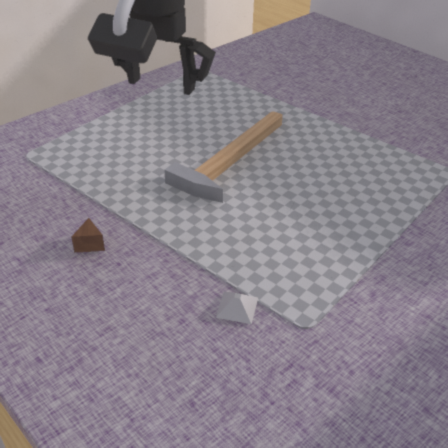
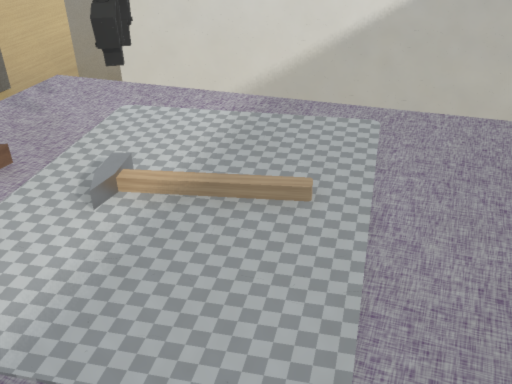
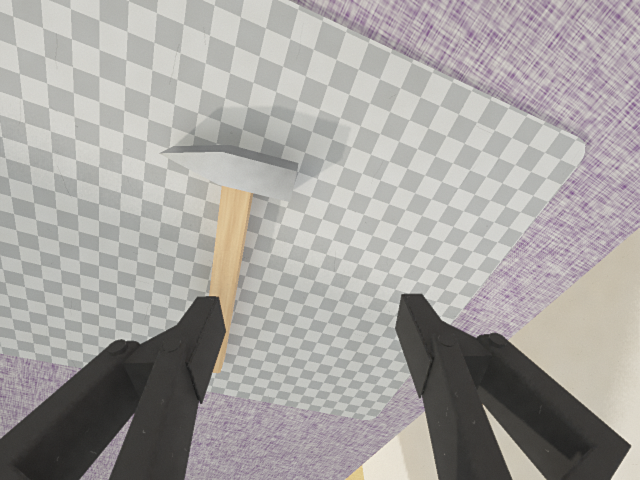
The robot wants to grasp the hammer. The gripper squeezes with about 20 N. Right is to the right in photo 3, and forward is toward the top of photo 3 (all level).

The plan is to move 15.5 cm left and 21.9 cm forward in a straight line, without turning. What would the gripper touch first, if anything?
Nothing
